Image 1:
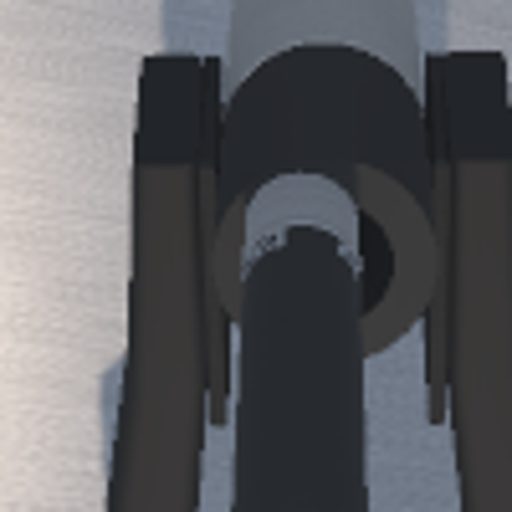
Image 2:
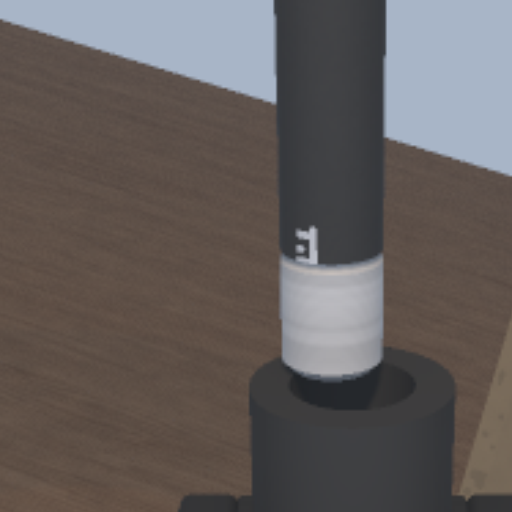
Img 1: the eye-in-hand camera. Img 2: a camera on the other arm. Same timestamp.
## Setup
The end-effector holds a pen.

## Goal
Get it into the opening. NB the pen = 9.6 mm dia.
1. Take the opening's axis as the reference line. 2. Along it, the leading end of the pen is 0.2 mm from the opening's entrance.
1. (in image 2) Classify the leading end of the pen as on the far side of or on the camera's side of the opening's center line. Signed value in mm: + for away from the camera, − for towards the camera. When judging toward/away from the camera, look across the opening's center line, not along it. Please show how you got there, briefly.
Image 2: leading end at (332, 365), opening at (352, 383)
Image 1: leading end at (302, 221), opening at (325, 264)
Let g be the gap along the axis, d the offset away from image 2's camera, and s the offset to the right in image 2
s ≈ -1.9 mm
In image 2 it looks 1.8 mm out along the axis: 0.91 g + 0.4 d = 1.8
In image 1 it looks -3.6 mm out along the axis: 0.42 g - 0.91 d - 0.01 s = -3.6
Solving: g = 0.2 mm, d = 4.1 mm
Answer: 4.1
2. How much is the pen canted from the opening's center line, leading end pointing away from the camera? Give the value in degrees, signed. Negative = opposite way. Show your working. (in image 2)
If it were straight, the pen would be seen about 67° from end-on
It's seen about 67° from end-on
Its tail end leans 67 - 67 = 0°
Answer: 0
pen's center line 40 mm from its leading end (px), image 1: (300, 446)
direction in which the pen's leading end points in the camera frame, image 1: [-0.01, -0.56, 0.83]
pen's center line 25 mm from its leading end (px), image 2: (330, 102)
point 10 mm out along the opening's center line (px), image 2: (352, 281)
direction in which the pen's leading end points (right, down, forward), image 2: [0.00, 0.90, 0.44]
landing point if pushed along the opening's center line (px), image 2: (332, 366)
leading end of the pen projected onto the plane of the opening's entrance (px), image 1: (302, 220)
